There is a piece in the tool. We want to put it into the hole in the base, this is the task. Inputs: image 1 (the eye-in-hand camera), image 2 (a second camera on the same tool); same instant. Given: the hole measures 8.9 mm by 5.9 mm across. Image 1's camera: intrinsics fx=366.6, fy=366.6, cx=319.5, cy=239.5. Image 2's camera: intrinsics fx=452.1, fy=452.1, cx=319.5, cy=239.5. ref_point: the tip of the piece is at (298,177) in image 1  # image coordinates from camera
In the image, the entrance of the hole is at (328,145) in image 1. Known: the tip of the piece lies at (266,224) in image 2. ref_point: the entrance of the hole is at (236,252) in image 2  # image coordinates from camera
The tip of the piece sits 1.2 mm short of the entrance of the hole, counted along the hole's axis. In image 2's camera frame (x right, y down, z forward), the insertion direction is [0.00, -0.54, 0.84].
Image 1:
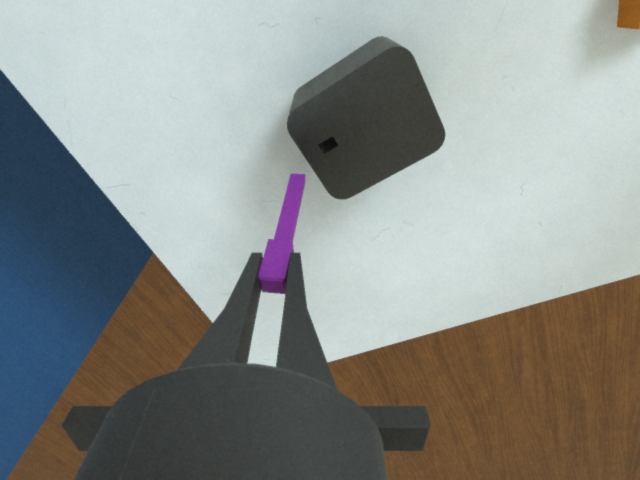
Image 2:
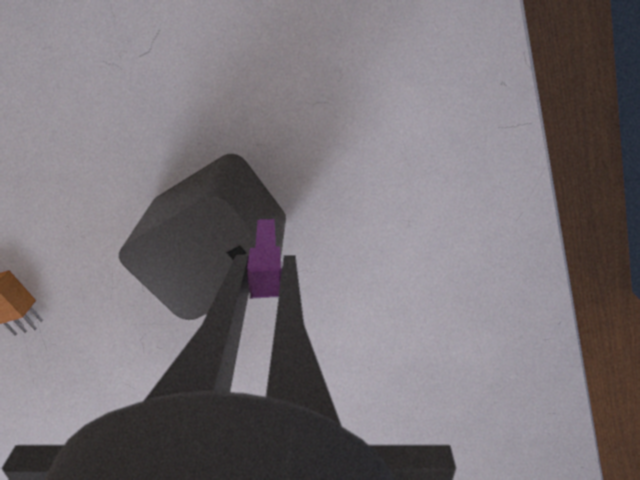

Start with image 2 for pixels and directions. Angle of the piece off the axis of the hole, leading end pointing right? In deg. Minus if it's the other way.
-2
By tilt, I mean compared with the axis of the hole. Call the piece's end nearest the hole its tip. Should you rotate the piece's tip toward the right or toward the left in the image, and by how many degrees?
Toward the right, 2°
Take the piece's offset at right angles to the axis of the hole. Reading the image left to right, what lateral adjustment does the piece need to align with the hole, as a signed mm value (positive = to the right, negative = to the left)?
-10.6 mm
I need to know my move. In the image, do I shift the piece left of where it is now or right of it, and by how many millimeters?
Left of it, 10.6 mm
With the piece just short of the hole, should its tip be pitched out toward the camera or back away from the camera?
Out toward the camera
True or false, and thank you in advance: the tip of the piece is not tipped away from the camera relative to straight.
False
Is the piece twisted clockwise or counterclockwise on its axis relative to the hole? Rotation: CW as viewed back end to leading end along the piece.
Clockwise
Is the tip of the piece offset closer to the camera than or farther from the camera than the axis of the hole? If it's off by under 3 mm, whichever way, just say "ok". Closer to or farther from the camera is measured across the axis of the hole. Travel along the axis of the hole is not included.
Closer
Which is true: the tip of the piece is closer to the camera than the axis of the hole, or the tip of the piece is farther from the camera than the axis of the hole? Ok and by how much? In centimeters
Closer, 2.09 cm
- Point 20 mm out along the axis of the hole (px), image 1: (329,159)
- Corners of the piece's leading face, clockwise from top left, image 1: (290,173), (305,174), (305,181), (291,180)
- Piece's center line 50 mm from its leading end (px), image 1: (281,248)
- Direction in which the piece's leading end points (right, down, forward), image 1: [0.11, -0.75, 0.66]
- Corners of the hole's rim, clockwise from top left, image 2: (225,252), (240,244), (247,253), (233,260)
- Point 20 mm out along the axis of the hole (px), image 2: (229,277)
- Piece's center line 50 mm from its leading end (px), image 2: (265,261)
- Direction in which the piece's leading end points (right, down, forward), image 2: [-0.11, -0.30, 0.95]
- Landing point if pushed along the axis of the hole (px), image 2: (266,223)
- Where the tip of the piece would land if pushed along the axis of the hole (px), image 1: (298,176)
